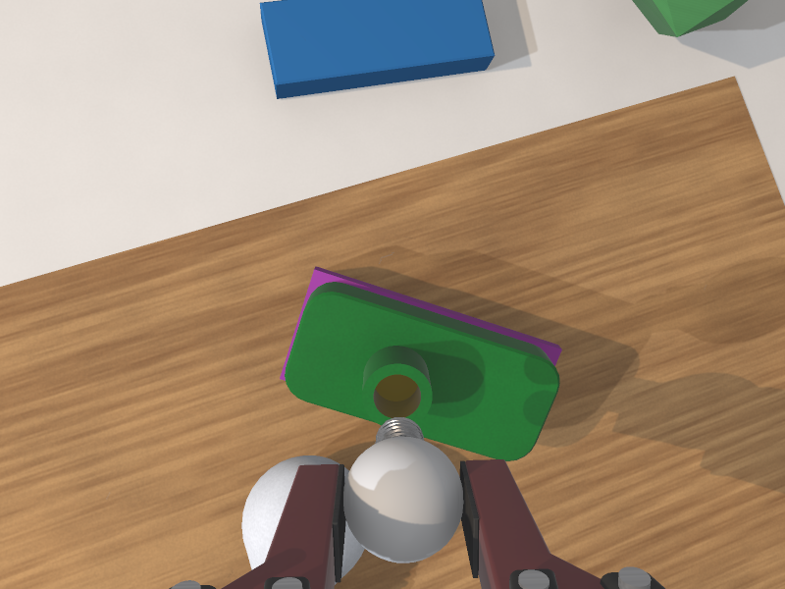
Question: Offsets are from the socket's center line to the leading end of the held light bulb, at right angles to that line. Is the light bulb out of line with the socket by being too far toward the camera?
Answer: No
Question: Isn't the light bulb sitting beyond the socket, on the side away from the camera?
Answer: Yes
